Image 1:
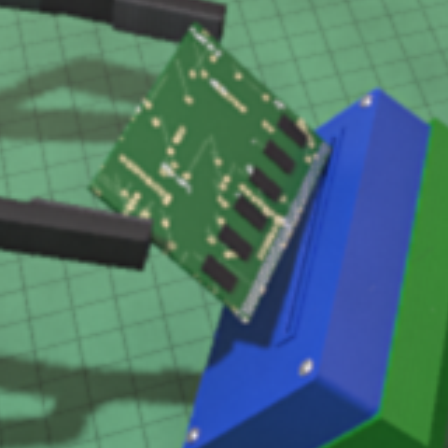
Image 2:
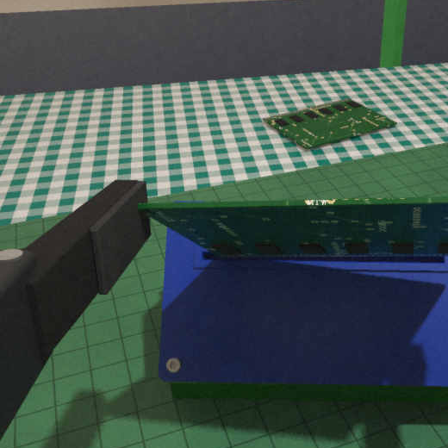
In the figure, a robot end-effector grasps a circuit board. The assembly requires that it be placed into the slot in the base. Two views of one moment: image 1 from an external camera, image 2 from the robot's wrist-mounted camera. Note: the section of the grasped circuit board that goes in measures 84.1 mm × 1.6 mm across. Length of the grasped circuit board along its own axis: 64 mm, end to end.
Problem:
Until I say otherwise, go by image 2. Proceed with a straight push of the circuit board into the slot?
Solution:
No. Tilt the circuit board's tail end 9° right, pivoting on its leading end. Move the circuit board 4.9 mm left. Then push it straight in.
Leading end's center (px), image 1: (291, 229)
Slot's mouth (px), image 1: (311, 229)
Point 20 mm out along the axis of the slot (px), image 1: (264, 197)
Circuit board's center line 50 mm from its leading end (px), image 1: (177, 128)
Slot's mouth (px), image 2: (322, 257)
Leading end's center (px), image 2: (337, 254)
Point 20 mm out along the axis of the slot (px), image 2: (324, 246)
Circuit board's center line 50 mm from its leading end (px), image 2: (315, 217)
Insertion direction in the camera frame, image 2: [0.01, 0.18, 0.98]
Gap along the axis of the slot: 6.9 mm
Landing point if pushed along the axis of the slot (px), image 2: (336, 258)
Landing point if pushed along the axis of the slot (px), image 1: (308, 240)

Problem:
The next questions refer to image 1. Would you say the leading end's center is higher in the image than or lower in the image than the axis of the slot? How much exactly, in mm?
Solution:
Lower, 3.6 mm

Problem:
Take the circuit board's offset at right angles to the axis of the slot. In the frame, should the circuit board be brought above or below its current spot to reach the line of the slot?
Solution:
Above
